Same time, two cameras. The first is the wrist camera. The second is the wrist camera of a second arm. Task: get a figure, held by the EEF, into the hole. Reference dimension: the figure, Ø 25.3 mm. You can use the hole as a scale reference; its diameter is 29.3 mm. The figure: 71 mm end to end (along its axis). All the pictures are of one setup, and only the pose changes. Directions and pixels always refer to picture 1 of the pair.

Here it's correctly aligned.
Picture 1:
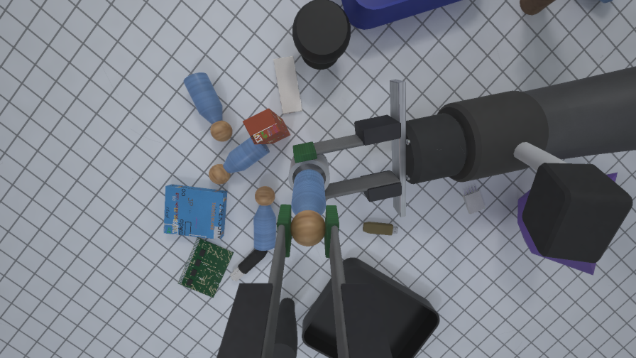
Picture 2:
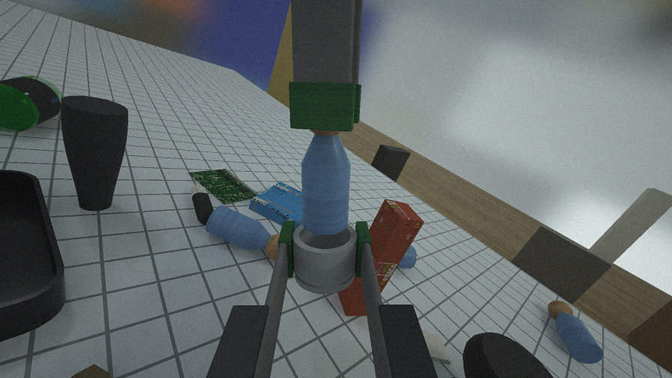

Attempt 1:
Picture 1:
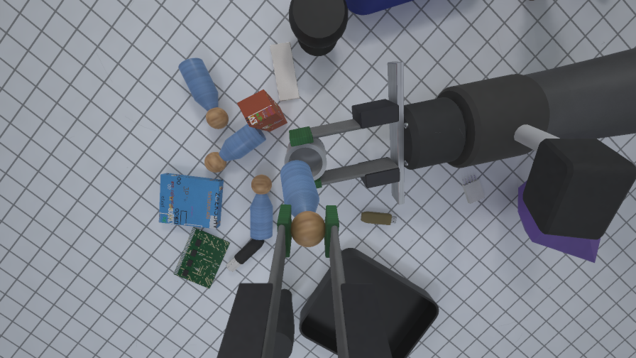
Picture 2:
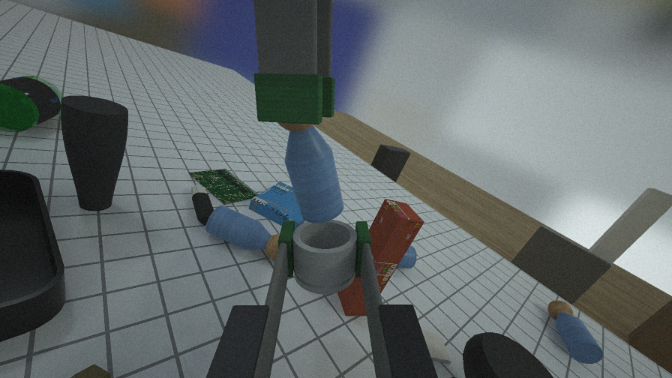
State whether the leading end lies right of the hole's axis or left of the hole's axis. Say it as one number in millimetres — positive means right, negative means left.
-8
